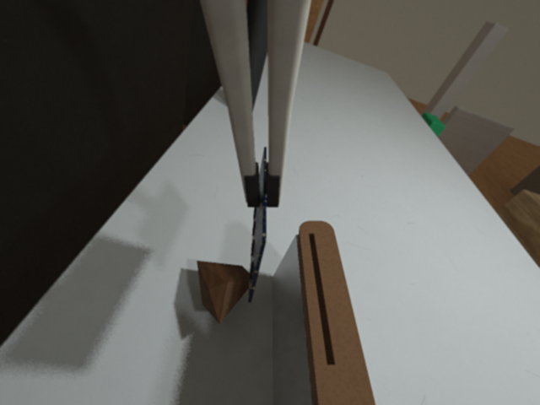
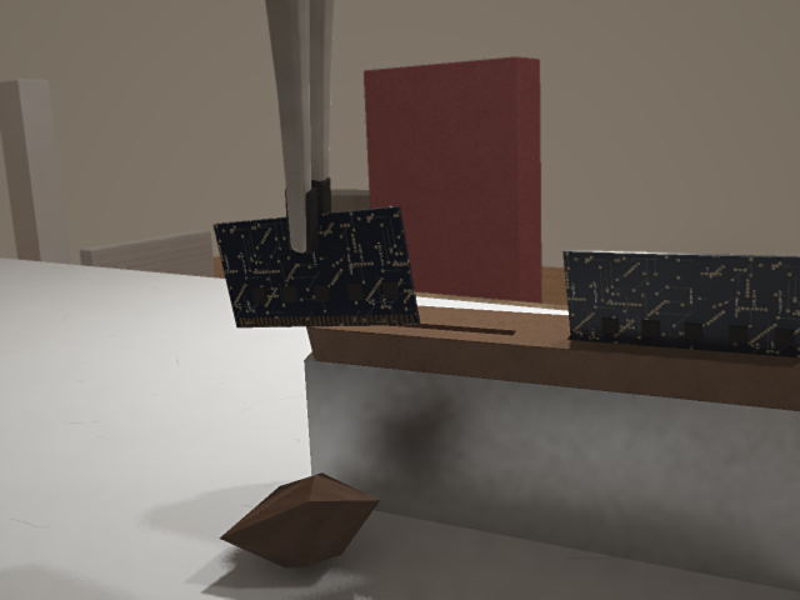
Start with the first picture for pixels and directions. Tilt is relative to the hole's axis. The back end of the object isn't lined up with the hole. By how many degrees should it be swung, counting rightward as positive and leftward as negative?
-10°
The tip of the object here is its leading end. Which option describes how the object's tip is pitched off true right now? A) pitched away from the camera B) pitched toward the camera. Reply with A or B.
B
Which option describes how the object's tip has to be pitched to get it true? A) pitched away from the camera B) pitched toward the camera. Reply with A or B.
A
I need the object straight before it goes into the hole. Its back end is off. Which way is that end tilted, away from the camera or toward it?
Away from the camera.
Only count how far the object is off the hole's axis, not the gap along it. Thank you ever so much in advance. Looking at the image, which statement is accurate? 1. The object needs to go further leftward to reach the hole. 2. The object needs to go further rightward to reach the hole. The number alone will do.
2
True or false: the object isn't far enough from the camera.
False
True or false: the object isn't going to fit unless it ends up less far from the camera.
True
